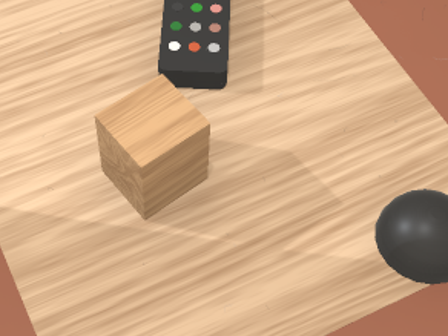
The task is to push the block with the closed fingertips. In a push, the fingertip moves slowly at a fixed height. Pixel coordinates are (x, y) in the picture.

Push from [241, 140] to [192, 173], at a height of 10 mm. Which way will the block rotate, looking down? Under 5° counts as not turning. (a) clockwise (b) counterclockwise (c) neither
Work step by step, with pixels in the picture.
In the picture, it goes mostly left.
The center of mass is at [153, 148]. Projected to the push's height, it's at [154, 164].
The push's line passes below the center of mass.
Pushing left, below the center of mass, turns it clockwise.
Answer: a
